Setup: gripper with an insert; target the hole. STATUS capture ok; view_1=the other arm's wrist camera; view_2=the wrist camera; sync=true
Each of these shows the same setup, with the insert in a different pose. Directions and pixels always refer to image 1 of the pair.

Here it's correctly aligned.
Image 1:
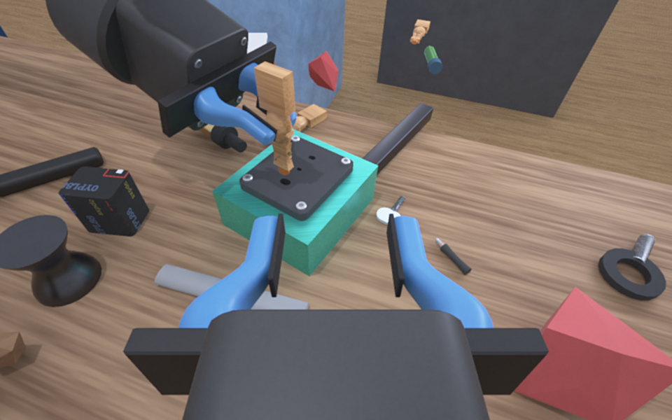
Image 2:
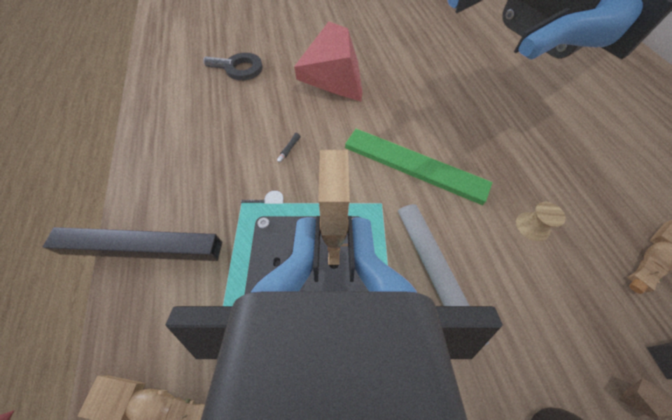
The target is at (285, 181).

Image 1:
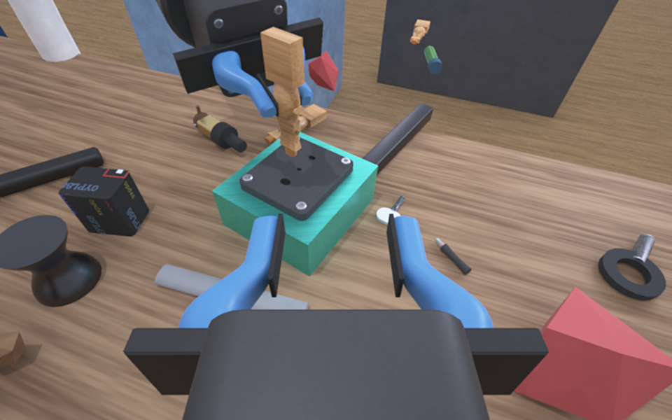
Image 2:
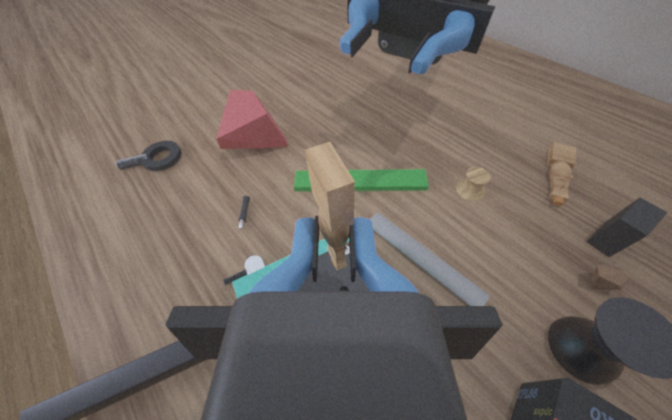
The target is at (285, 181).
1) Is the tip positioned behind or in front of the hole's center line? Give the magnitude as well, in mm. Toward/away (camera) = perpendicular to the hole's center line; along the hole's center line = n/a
4.7 mm in front
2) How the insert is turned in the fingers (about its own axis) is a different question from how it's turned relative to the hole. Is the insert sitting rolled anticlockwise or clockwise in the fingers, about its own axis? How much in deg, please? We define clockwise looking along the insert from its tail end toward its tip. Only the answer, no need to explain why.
23.0 degrees anticlockwise
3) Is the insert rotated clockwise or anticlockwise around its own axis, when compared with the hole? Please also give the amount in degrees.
4.0 degrees clockwise
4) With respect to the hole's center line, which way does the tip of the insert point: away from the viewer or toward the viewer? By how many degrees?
0.0 degrees
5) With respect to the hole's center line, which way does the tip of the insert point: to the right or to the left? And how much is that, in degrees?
0.0 degrees
